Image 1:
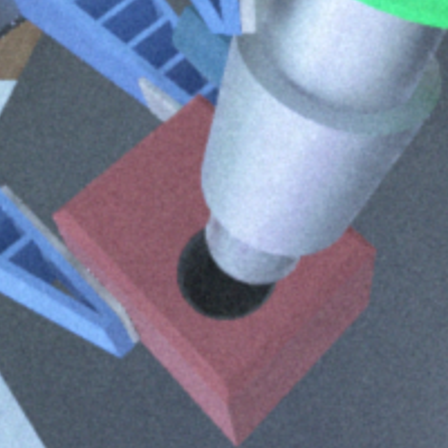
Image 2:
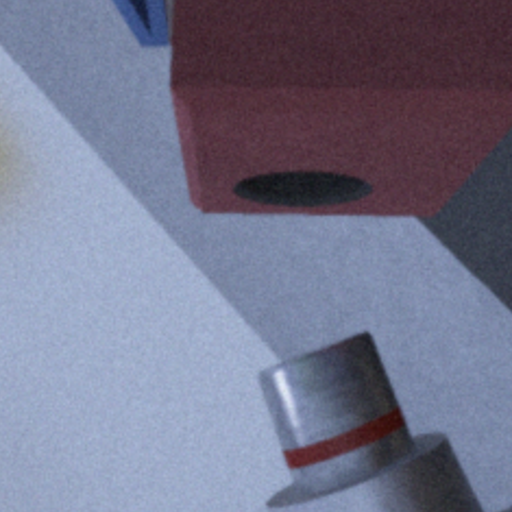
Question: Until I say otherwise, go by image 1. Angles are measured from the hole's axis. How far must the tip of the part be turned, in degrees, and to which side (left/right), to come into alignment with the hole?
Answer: 19 degrees, right
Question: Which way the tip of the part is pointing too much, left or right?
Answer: It points too much to the left.
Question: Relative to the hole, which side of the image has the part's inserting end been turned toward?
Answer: Left
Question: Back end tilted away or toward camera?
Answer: away
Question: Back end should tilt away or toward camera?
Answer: toward
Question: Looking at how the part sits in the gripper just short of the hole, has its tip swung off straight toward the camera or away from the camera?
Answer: Its tip has swung 9° toward the camera.
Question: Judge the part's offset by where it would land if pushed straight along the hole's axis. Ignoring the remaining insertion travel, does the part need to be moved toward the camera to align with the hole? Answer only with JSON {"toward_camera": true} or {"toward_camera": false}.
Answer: {"toward_camera": false}
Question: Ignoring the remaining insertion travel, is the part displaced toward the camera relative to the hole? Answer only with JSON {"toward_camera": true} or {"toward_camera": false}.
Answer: {"toward_camera": true}
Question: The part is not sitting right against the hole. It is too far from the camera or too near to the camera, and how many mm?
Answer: Too near to the camera, by 3.4 mm.
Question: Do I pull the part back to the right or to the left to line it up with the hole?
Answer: left
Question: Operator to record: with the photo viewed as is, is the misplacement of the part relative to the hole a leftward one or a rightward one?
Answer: Rightward
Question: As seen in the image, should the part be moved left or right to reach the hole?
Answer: Left
